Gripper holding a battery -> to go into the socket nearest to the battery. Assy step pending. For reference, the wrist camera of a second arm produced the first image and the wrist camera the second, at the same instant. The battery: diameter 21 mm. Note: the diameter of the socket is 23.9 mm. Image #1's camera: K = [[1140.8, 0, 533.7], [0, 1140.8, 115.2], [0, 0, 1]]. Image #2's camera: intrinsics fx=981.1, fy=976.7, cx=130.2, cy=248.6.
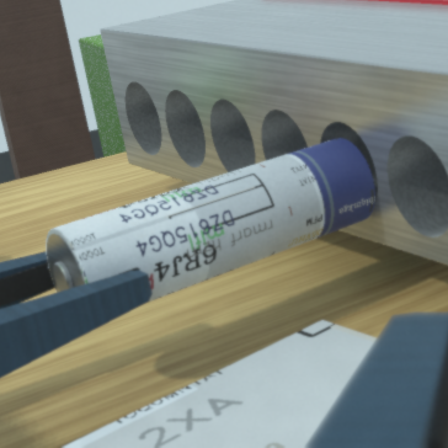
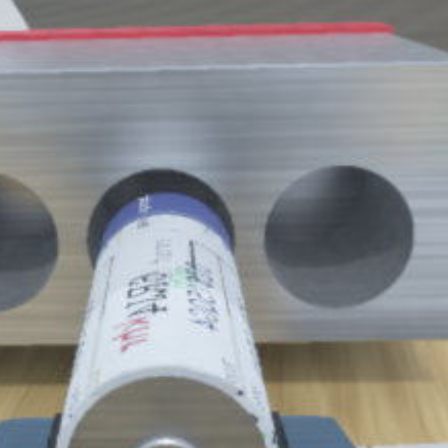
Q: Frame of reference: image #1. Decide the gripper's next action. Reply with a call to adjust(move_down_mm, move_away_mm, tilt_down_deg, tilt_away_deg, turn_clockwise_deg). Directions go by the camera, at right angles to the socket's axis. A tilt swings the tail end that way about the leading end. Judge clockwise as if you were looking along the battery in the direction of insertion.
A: adjust(-2.5, -0.1, 0, 0, 0)
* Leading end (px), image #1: (350, 179)
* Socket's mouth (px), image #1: (347, 169)
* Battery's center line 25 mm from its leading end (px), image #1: (260, 210)
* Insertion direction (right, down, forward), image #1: [0.72, -0.25, 0.65]
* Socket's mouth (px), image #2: (160, 241)
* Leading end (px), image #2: (165, 255)
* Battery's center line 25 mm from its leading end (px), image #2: (166, 307)
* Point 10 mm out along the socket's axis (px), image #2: (160, 259)
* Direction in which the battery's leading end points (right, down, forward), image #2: [0.03, -0.28, 0.96]
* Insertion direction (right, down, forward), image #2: [0.03, -0.28, 0.96]
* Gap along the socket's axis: 0.2 mm
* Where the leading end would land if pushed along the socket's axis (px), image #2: (165, 255)
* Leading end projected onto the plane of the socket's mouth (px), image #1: (351, 178)
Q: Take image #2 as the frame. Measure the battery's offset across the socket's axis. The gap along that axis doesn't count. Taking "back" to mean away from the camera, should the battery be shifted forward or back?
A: forward
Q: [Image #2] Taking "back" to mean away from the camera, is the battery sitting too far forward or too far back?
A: too far back
